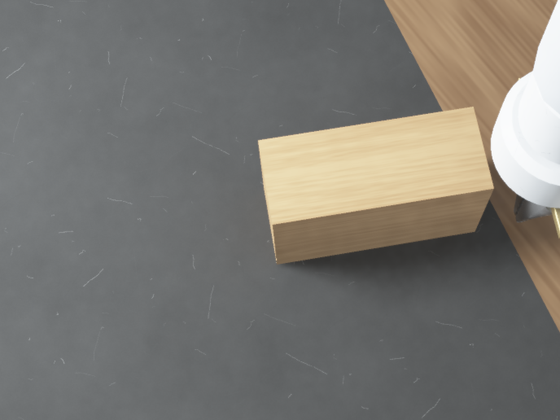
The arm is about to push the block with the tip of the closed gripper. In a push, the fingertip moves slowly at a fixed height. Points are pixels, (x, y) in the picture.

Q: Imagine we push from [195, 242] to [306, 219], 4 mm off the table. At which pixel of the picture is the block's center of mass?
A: [371, 188]

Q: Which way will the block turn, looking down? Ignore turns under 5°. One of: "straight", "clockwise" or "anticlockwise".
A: straight
